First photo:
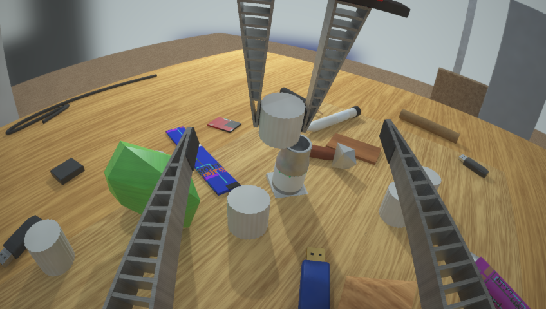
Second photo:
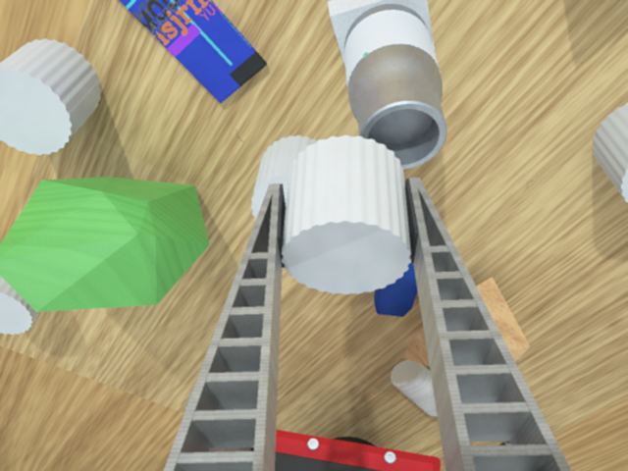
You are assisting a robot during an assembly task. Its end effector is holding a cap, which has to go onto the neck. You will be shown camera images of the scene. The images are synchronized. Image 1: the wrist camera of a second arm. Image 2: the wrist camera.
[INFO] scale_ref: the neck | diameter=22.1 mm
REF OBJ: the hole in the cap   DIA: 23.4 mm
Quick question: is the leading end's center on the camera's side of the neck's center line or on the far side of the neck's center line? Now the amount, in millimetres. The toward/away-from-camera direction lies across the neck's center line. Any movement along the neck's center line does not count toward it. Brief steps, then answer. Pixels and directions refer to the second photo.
The second photo: leading end at [345, 178], neck at [403, 138]
The first photo: leading end at [279, 134], neck at [297, 142]
Let g be the gap along the axis, d the offset away from the second photo's camera, and s the offset to the right in the second photo
s ≈ -15.5 mm
In the second photo it looks 6.7 mm out along the axis: 0.65 g + 0.76 d + 0.07 s = 6.7
In the first photo it looks 2.5 mm out along the axis: 0.78 g - 0.59 d + 0.22 s = 2.5
Solving: g = 9.3 mm, d = 2.3 mm
Answer: 2.3 mm to the far side
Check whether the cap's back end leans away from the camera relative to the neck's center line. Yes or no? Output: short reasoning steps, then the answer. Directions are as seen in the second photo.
If it were straight, the cap would be seen about 44° from end-on
It's seen about 47° from end-on
Its back end leans 47 - 44 = 3° away from the camera, so its leading end points towards the camera
Answer: Yes
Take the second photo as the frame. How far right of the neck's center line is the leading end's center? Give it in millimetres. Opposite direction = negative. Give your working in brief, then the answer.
Leading end at [345, 178], neck at [403, 138]
Gap along the axis ≈ 9.3 mm
Pushed straight on, it lands at [344, 153]
Its miss has a component of 60.4 px left
Scale that way ≈ 3.91 px/mm
Offset = 60.4 / 3.91 = 15.4 mm
Answer: -15.4
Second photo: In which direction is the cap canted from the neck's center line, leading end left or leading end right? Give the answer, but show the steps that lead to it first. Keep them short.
Leading end at [345, 178]
20 mm back along its center line: [345, 242]
If it were straight, that would be at [350, 240]
The difference has a component of 4.8 px left
At about 4.42 px/mm, that's 4.8 / 4.42 = 1.1 mm
Its back end leans asin(1.1 / 20) = 3° that way, so its leading end points right
Answer: Right
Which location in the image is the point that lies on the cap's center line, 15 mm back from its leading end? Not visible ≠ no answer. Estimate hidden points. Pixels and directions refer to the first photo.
[281, 117]
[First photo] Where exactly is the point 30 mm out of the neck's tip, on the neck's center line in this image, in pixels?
[306, 108]
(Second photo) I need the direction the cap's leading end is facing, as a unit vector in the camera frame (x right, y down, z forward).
[0.04, -0.80, 0.60]
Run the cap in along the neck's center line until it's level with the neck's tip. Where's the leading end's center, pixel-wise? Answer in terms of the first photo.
[277, 144]
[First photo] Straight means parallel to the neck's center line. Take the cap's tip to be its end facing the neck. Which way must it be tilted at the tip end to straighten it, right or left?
left
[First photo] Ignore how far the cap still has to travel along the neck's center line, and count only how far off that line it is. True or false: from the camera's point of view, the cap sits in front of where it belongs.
True
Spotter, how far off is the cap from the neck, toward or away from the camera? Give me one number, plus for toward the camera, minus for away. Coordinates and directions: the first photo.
+7.0 mm
